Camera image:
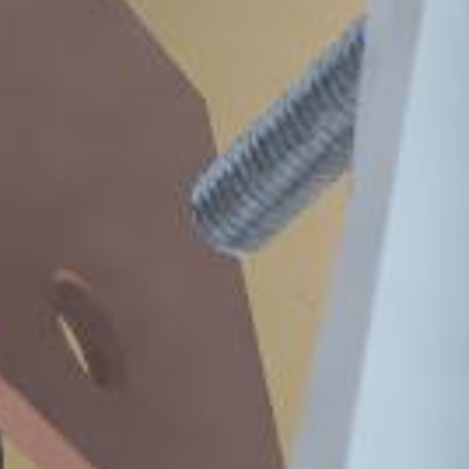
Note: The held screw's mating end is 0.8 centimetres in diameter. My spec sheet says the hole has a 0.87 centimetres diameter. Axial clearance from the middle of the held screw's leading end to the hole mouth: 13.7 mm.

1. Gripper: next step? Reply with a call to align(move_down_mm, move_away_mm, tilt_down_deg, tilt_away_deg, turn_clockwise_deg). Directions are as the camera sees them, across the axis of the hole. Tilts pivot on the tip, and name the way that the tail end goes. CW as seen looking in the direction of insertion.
align(2.6, -2.6, 9, 33, 0)
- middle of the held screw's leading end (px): [228, 214]
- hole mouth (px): [91, 332]
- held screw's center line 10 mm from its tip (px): [293, 152]
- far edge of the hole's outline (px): [106, 323]
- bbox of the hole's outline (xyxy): [61, 283, 120, 382]
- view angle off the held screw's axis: 44 deg
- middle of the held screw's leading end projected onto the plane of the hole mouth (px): [86, 298]
